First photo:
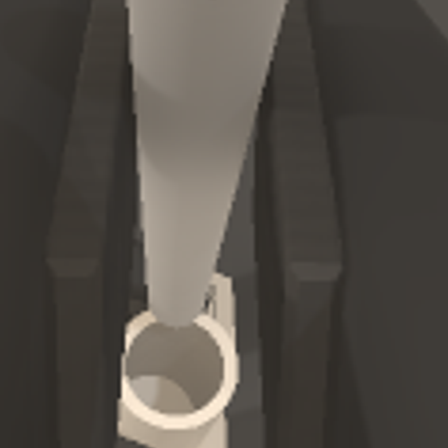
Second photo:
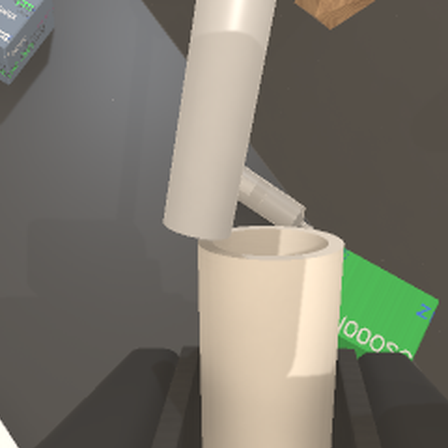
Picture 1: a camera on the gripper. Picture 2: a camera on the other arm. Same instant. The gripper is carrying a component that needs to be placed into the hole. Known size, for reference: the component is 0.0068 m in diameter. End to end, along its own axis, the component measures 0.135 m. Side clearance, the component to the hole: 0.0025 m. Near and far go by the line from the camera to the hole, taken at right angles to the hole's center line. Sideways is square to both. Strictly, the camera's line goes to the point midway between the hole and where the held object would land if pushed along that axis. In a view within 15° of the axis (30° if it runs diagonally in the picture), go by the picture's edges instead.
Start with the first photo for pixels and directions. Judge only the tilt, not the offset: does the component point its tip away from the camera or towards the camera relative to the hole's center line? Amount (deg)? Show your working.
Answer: Tip at (176, 299)
50 mm back along its center line: (182, 239)
If it were straight, that would be at (237, 146)
The difference has a component of 102.6 px towards the camera
At about 10.5 px/mm, that's 102.6 / 10.5 = 9.8 mm
Its rear end leans asin(9.8 / 50) = 11° that way, so its tip points away from the camera
Answer: Away, 11 deg
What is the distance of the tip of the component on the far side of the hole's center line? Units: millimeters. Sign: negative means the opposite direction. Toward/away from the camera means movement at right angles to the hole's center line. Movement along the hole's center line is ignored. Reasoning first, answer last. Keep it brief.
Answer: The first photo: tip at (176, 299), hole at (174, 366)
The second photo: tip at (197, 228), hole at (270, 241)
Let g be the gap along the axis, d the offset away from the first photo's camera, and s the offset to the right in the first photo
s ≈ -2.9 mm
In the first photo it looks 7.3 mm out along the axis: 0.26 g + 0.97 d + 0.03 s = 7.3
In the second photo it looks 1.2 mm out along the axis: 0.97 g + 0.01 d + 0.23 s = 1.2
Solving: g = 1.9 mm, d = 7.1 mm
Answer: 7.1
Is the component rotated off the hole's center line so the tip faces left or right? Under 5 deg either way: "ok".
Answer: ok
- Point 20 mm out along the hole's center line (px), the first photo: (195, 322)
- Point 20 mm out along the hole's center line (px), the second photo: (275, 20)
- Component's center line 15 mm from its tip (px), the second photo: (225, 63)
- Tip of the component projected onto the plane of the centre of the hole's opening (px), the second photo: (197, 246)
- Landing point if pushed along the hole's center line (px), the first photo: (175, 303)
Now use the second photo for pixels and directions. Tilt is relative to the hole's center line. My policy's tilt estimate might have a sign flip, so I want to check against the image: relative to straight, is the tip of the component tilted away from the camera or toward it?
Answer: The tip is tilted away from the camera.
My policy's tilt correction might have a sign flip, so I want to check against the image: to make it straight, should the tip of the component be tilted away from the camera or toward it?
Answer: The tip should be tilted toward the camera.
